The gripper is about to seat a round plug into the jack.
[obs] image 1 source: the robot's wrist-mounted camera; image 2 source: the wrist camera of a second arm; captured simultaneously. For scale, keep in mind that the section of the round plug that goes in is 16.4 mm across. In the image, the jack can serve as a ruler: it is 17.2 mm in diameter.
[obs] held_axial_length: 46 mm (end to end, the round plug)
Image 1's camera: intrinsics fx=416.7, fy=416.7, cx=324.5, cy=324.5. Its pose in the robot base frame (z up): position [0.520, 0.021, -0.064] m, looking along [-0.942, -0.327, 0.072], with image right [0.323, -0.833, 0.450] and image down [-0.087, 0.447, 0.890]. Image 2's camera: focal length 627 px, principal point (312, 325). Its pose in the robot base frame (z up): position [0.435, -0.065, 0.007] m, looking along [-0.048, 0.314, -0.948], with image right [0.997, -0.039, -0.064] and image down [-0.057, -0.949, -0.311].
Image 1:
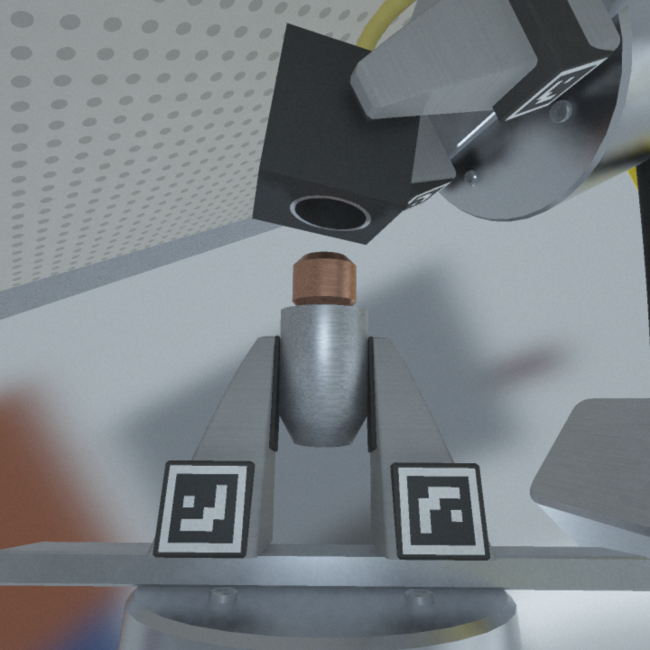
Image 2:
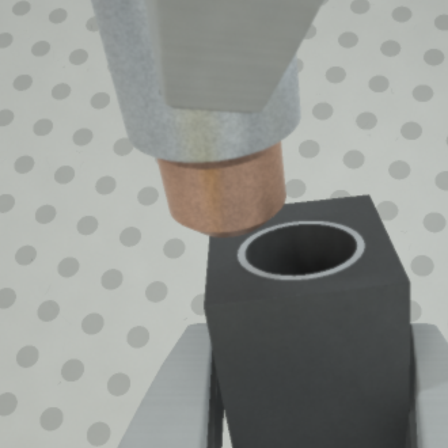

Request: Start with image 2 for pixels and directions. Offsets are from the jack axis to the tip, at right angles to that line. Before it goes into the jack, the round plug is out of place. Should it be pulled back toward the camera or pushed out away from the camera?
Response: Pushed out

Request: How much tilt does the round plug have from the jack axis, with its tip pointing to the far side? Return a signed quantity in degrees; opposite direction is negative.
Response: +8.5

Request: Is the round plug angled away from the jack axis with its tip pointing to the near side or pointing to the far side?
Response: far side

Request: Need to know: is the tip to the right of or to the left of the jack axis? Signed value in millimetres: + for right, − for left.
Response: -9.7

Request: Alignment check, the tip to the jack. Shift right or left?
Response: right
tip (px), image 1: (324, 257)
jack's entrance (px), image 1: (330, 214)
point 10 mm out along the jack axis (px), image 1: (323, 254)
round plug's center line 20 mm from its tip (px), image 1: (324, 335)
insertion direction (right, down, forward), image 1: [0.15, -0.98, 0.14]
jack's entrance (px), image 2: (301, 248)
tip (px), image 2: (230, 214)
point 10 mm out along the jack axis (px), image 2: (295, 185)
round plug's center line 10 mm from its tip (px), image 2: (219, 149)
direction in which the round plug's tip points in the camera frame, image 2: [0.06, 0.74, 0.67]
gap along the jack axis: 7.6 mm
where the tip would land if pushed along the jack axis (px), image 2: (237, 261)
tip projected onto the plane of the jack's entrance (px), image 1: (329, 230)
